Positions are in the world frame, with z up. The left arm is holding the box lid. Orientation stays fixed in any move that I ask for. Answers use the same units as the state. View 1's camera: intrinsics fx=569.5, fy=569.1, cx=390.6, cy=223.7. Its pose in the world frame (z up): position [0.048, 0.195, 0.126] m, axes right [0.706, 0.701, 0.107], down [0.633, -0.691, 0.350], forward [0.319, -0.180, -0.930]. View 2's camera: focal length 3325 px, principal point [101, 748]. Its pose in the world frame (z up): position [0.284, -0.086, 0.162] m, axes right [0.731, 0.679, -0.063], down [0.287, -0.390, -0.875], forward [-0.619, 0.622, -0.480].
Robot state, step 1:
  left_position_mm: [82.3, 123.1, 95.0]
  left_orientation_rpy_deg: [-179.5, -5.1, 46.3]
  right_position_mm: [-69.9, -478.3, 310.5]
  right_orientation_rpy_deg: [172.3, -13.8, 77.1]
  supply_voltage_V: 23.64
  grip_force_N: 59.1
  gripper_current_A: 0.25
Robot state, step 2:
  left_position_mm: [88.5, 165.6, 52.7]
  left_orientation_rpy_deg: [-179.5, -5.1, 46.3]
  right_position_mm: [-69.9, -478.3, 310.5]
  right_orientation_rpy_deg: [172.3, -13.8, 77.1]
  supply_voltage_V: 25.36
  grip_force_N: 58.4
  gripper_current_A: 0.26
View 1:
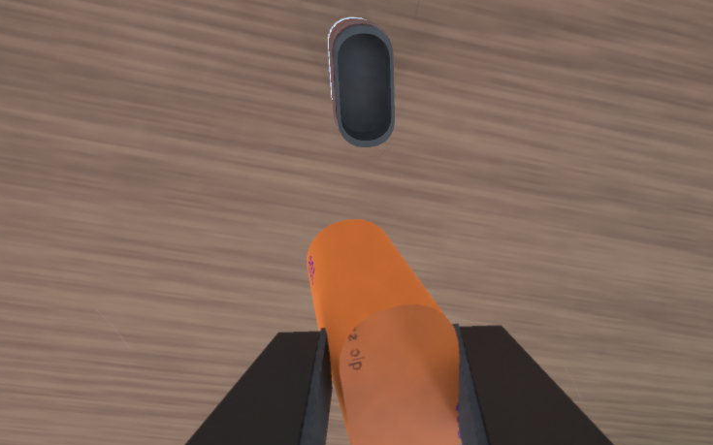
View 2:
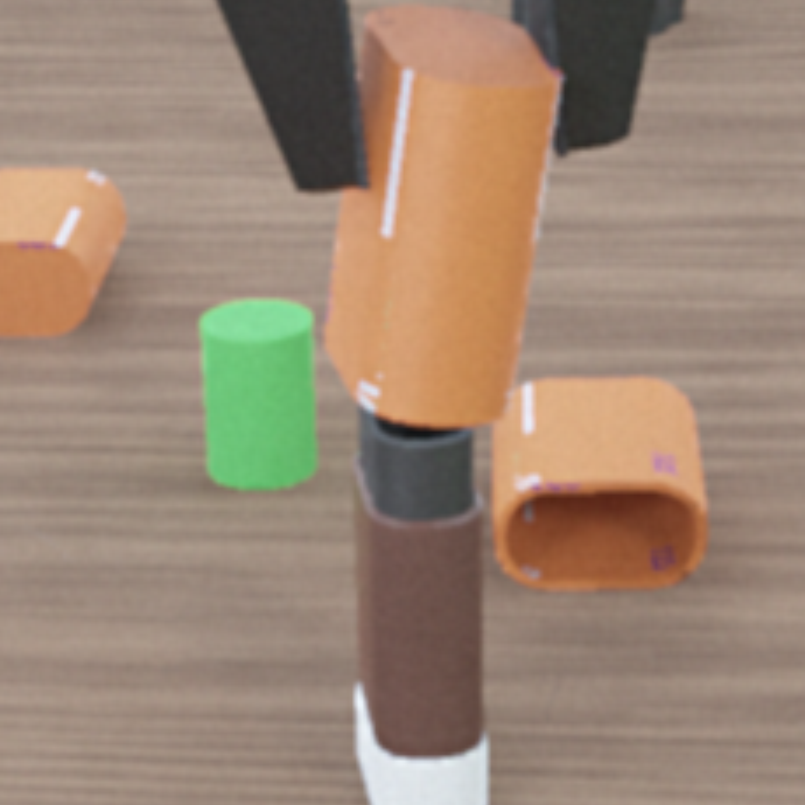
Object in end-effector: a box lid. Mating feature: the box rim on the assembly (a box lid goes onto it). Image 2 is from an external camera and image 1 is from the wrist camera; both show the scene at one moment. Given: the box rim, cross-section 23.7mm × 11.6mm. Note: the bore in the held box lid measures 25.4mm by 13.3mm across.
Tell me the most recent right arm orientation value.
[172.3, -13.8, 77.1]
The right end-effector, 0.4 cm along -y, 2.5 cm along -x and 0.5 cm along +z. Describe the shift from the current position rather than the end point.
[-25.0, -4.0, 5.0]
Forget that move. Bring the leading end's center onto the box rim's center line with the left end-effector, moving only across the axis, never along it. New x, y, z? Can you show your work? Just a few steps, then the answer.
Now at [88.5, 165.6, 52.7]
Move by [-21.9, 27.4, 0.0]
x: 88.5 - 21.9 = 66.6
y: 165.6 + 27.4 = 193.0
z: 52.7 + 0.0 = 52.7
Answer: [66.6, 193.0, 52.7]
